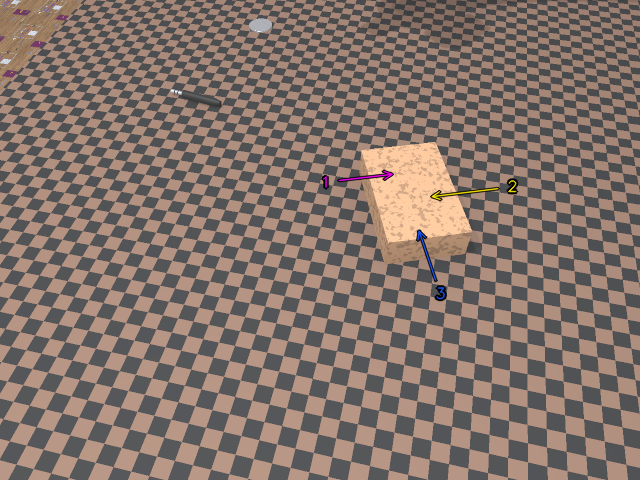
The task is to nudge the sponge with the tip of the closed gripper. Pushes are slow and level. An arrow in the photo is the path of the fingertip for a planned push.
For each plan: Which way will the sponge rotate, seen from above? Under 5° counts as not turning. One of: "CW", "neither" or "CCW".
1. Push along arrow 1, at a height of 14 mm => CW
